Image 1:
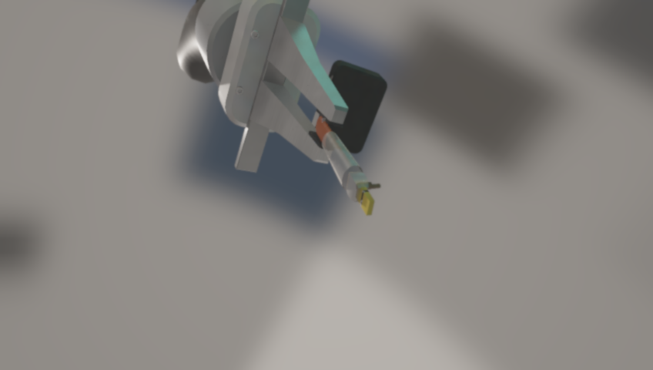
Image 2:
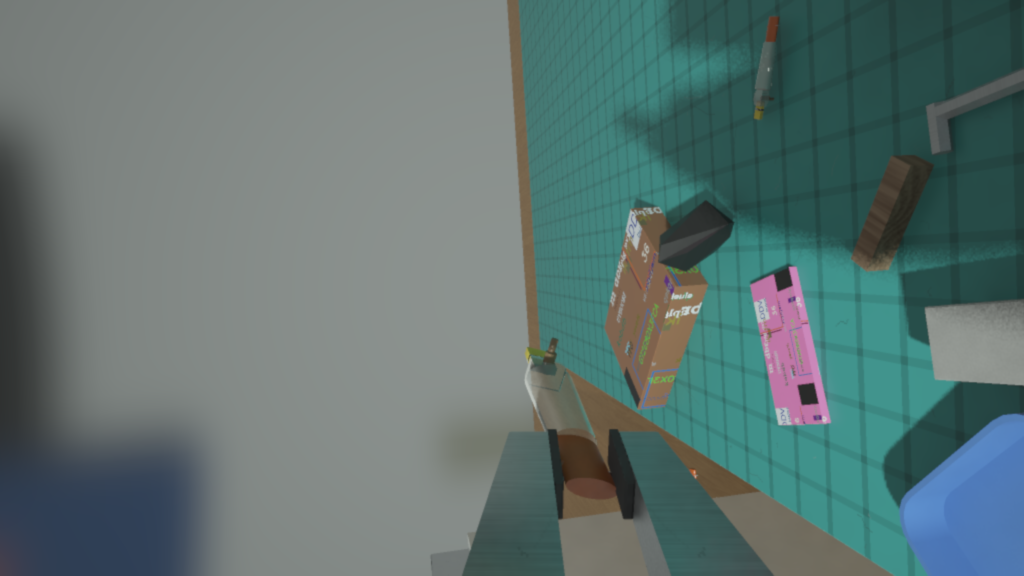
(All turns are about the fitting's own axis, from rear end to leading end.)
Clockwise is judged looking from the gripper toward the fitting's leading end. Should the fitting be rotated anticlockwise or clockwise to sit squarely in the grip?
anticlockwise

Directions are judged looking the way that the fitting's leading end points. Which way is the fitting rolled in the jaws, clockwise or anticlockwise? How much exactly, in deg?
16° clockwise

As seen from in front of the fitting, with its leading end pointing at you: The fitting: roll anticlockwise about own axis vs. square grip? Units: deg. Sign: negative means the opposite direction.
16

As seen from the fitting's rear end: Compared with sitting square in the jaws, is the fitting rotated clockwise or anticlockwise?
clockwise
